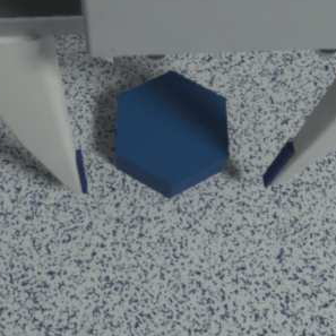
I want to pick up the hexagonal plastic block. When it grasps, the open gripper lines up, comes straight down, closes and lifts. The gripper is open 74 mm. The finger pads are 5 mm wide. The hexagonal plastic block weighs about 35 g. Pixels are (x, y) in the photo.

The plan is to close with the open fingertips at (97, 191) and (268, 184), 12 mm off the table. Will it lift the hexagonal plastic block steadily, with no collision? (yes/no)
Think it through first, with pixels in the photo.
Way in: clear.
The fingers overlap it by 7 mm from their tips.
They only catch its edge, so the first finger pushes it aside.
Answer: no
